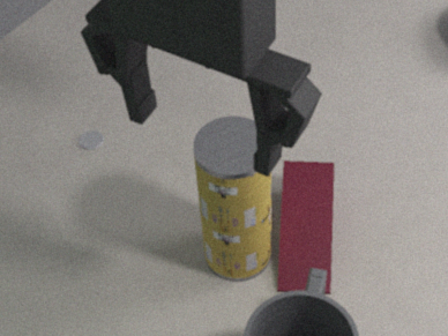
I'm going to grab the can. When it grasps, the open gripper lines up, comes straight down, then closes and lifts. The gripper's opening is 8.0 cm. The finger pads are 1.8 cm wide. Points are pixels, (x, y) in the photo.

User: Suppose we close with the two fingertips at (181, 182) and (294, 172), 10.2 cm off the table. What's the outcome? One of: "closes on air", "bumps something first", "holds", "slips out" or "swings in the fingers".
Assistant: holds
